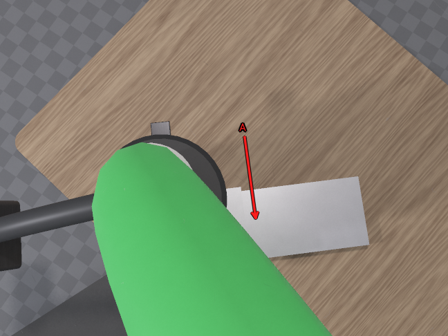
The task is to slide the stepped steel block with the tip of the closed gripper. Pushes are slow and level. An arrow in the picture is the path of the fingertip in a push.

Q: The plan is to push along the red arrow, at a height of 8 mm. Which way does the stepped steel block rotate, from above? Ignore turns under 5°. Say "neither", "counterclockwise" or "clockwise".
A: neither
